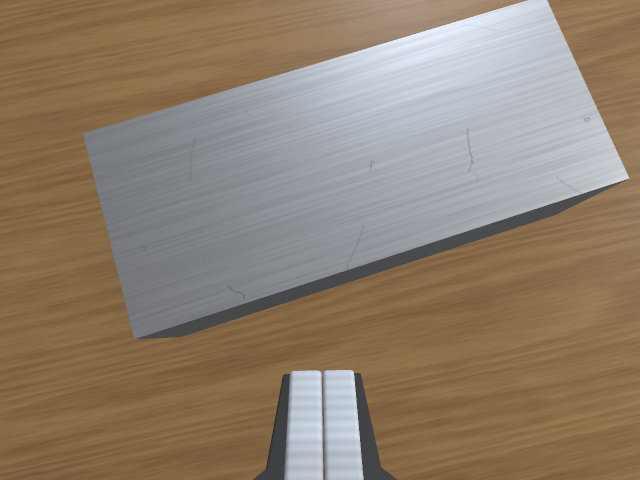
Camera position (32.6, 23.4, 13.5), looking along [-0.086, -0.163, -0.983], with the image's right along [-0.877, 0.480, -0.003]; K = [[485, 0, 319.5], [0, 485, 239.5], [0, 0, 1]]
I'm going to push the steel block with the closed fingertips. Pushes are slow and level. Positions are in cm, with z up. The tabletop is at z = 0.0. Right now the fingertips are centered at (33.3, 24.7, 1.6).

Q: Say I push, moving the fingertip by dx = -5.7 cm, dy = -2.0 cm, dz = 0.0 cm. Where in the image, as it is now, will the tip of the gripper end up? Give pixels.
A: (482, 208)

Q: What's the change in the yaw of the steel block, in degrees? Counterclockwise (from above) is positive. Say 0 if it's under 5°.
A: 13
